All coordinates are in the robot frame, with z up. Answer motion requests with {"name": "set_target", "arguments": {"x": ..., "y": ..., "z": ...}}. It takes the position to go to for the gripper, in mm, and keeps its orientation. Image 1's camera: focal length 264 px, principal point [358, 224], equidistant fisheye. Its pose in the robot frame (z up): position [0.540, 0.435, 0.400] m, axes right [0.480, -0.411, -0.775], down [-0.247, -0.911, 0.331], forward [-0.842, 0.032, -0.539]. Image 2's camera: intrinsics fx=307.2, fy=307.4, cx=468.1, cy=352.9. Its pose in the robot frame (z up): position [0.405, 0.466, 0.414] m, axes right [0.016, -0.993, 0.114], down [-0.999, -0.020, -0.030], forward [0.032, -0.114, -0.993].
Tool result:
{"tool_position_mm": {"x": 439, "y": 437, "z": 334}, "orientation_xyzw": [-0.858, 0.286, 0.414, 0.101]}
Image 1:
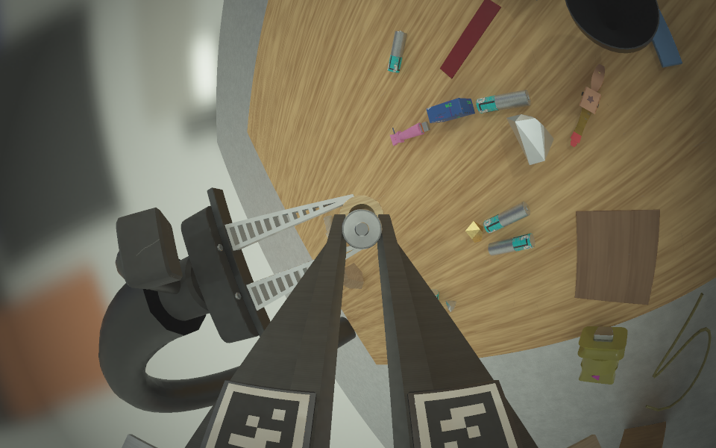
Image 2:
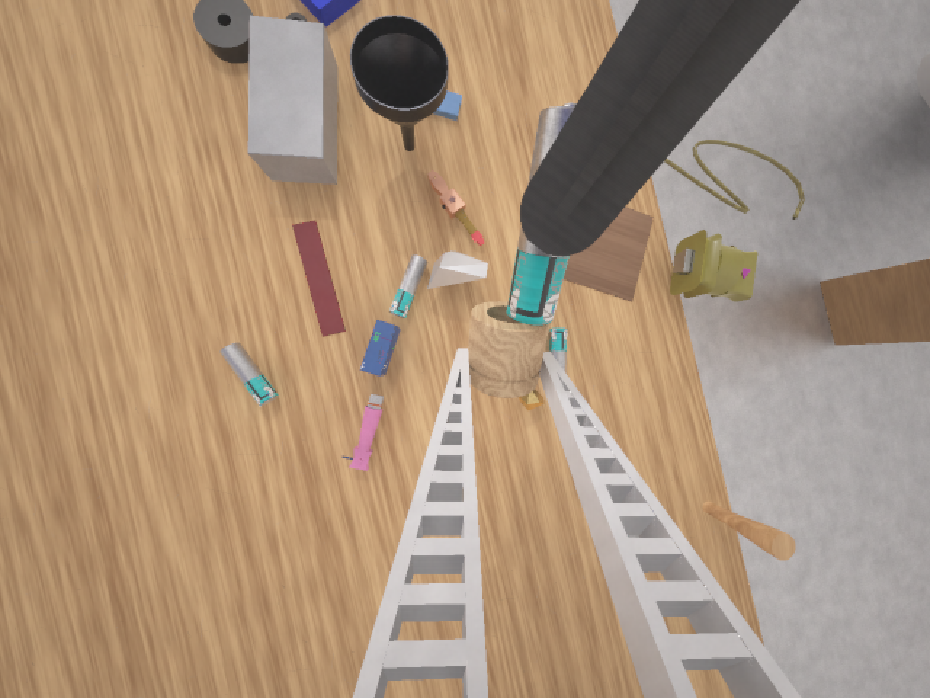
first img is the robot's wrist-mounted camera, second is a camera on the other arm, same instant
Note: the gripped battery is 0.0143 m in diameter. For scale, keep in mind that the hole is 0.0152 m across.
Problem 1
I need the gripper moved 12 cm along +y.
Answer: {"name": "set_target", "arguments": {"x": 439, "y": 557, "z": 334}}
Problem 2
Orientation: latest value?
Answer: [-0.858, 0.286, 0.414, 0.101]
